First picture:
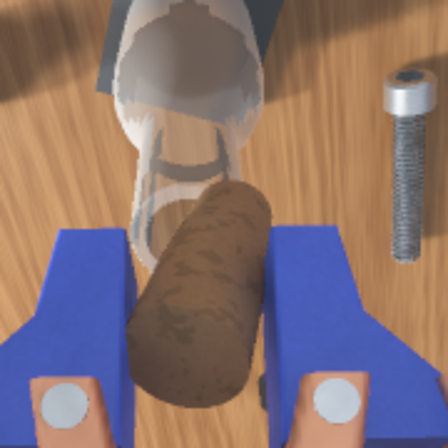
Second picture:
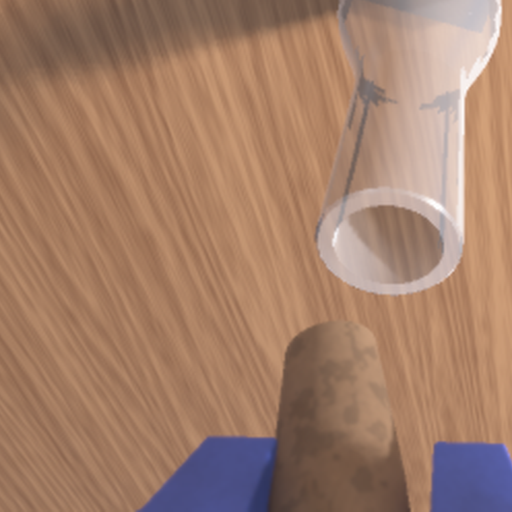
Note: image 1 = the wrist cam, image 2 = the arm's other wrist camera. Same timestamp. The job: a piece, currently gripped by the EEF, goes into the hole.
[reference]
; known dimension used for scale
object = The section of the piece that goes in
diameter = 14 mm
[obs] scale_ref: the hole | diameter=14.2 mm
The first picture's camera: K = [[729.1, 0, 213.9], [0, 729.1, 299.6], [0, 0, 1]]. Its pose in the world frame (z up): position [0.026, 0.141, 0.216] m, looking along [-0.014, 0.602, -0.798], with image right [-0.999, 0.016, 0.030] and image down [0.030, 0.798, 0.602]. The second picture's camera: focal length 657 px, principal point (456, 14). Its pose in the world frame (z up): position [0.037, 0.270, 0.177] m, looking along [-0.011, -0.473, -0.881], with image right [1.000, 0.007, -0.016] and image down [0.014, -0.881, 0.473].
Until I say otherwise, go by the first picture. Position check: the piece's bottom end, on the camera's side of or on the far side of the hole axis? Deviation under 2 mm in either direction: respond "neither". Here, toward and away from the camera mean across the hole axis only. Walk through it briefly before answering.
The first picture: leading end at (233, 214), hole at (189, 237)
The second picture: leading end at (331, 351), hole at (388, 246)
Let g be the gap along the axis, d the offset away from the first picture's camera, and s the offset to the right in the first picture
s ≈ 6.8 mm
In the first picture it looks -3.3 mm out along the axis: 0.53 g + 0.85 d - 0.05 s = -3.3
In the second picture it looks 12.9 mm out along the axis: 0.74 g - 0.66 d + 0.11 s = 12.9
Solving: g = 8.6 mm, d = -8.8 mm
Answer: Camera's side
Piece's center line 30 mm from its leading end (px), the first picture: (187, 349)
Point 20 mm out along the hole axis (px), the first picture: (190, 314)
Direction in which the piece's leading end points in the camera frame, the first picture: [0.19, -0.59, 0.78]
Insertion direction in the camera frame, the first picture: [-0.03, -0.60, 0.80]
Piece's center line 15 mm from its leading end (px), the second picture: (337, 481)
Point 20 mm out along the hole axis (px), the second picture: (367, 399)
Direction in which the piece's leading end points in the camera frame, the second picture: [-0.21, -0.46, 0.86]
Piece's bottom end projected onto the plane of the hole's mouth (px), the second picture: (342, 293)
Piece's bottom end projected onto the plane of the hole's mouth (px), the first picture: (230, 186)
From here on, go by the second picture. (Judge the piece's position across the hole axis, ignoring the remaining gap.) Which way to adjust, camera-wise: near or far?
Near.
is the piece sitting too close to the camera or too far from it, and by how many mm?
too far from the camera, 10.0 mm
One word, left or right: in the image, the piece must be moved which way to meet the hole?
right
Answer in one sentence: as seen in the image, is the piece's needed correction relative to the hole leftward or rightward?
Its needed correction is rightward.
